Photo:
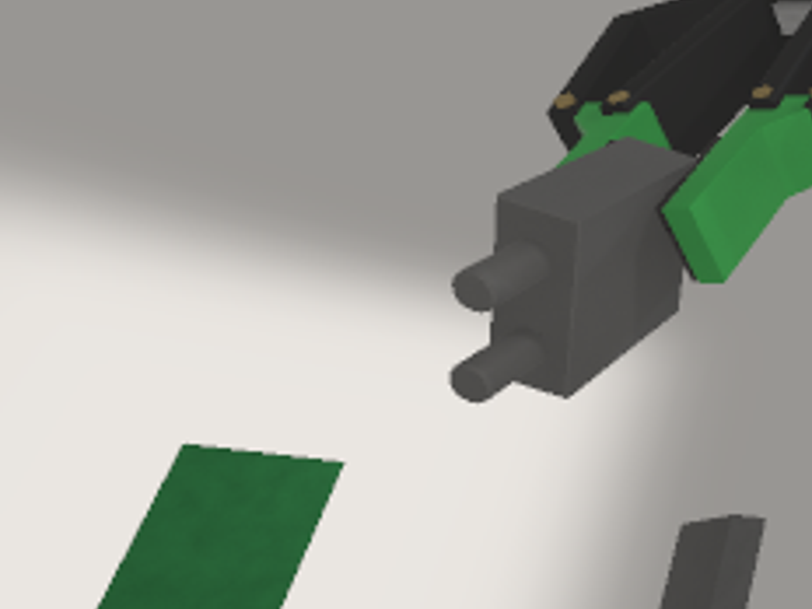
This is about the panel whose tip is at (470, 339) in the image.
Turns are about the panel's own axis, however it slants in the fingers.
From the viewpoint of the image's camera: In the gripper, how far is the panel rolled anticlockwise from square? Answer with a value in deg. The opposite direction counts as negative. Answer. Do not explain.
-19.8
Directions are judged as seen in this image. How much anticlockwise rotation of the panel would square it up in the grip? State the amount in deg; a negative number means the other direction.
19.8
